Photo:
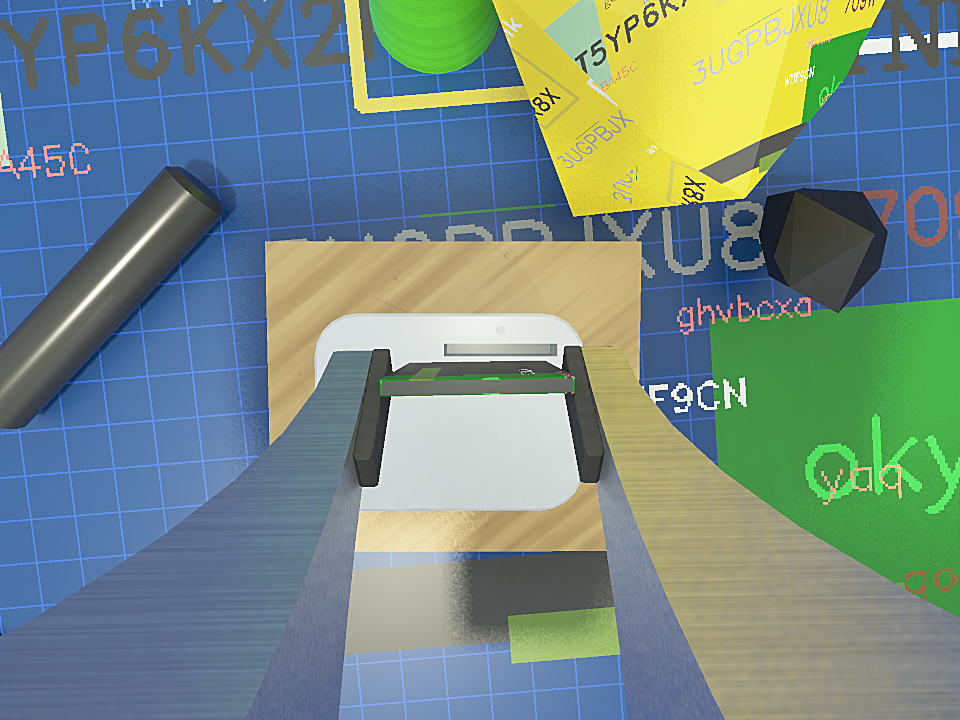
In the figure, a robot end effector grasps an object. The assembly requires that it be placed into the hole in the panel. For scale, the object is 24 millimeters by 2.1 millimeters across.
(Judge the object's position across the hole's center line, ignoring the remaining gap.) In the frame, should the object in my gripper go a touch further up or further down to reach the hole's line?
up
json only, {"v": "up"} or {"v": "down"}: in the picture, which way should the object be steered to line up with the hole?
{"v": "up"}
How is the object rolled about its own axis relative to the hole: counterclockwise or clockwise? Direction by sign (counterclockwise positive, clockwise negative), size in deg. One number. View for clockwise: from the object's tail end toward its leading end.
1
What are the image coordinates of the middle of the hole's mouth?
[500, 350]
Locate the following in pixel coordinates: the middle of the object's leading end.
[477, 367]
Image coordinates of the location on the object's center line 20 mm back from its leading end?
[477, 377]
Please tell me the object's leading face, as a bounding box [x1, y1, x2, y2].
[409, 360, 545, 374]
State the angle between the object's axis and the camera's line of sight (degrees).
4
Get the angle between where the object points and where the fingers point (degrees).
37
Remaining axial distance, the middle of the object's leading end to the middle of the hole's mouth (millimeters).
Hard to tell from nearly end-on: about 17 to 30 mm. A look from the side would help.
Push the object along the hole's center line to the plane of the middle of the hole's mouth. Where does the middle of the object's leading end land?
[477, 359]
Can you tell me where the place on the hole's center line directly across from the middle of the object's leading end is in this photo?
[506, 356]
